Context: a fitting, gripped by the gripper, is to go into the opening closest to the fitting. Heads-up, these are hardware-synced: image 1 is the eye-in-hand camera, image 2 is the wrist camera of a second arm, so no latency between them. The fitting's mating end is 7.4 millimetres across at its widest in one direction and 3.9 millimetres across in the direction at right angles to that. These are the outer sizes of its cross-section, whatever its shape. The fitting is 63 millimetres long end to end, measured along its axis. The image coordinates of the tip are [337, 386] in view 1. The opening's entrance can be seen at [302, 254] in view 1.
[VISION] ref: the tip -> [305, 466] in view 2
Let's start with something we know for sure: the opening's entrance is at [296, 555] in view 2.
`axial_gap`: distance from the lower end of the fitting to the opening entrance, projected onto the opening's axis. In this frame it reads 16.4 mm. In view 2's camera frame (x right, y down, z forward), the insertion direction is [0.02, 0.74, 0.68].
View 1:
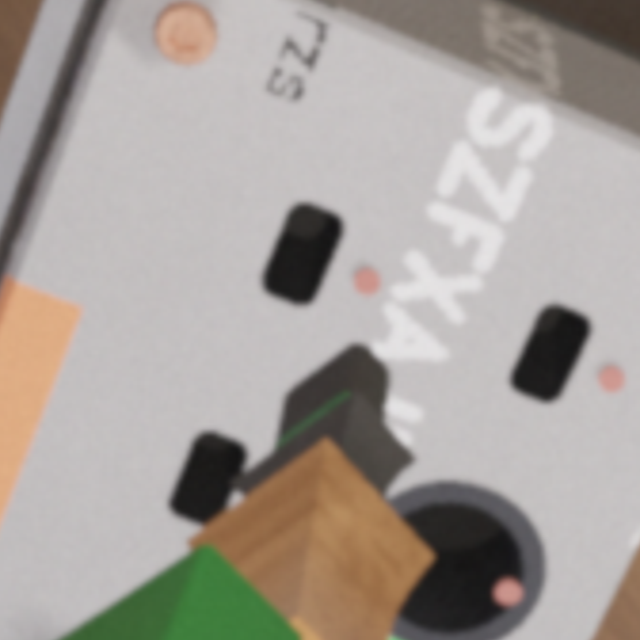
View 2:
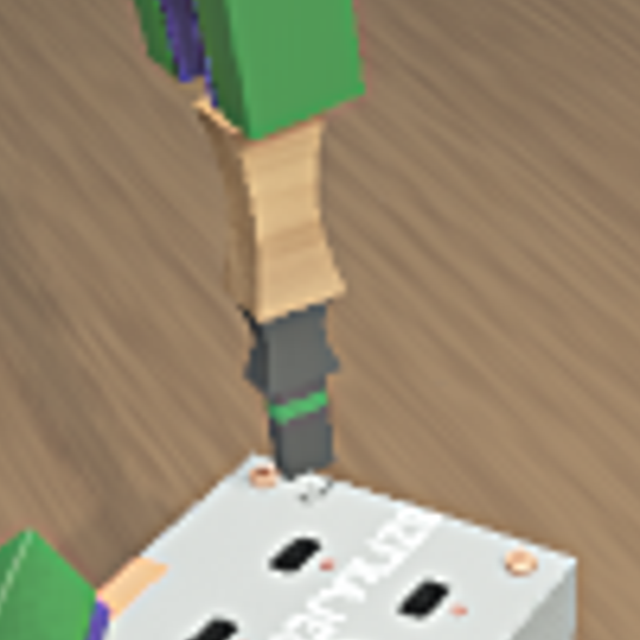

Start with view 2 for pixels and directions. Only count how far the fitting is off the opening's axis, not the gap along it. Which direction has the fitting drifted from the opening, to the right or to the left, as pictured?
It has drifted to the right.
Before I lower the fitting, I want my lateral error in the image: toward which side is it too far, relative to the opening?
The right.
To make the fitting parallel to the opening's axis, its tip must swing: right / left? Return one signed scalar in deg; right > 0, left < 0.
-2
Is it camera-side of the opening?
Yes.
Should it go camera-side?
No.
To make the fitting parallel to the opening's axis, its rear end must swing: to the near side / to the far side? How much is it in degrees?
1 degree to the near side
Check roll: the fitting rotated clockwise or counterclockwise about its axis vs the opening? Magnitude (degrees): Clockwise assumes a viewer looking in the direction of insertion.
28 degrees clockwise
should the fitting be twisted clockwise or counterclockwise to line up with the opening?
counterclockwise
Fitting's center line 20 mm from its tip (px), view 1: [316, 515]
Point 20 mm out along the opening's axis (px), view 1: [293, 368]
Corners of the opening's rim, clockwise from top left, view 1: [294, 195], [351, 218], [311, 312], [254, 290]
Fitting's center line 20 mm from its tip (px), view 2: [287, 324]
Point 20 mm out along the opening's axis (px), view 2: [285, 428]
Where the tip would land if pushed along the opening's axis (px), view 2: [313, 569]
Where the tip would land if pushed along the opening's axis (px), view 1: [342, 292]
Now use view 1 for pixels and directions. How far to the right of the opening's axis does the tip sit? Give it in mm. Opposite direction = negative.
+3.0
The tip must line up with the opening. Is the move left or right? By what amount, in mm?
3.0 mm left
